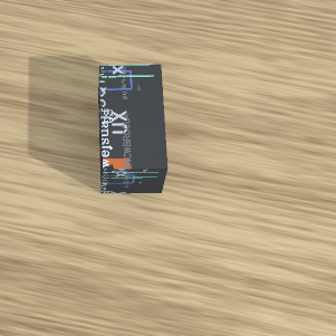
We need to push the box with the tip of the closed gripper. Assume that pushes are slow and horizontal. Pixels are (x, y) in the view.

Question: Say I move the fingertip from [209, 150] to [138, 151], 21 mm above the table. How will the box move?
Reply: It slides, and turns clockwise by about 40° (seen from above).
